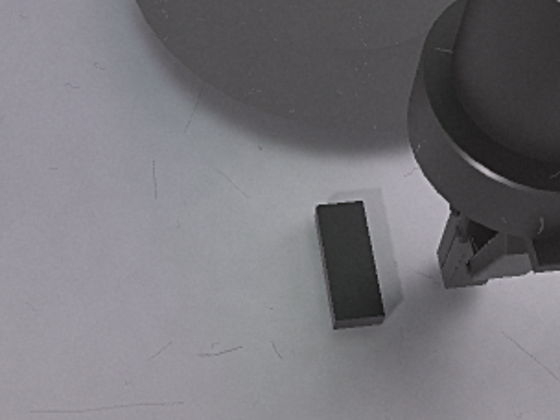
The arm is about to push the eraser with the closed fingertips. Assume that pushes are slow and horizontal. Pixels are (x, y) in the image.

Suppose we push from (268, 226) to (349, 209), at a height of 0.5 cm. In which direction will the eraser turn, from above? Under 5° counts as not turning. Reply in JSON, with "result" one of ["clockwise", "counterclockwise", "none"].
{"result": "clockwise"}
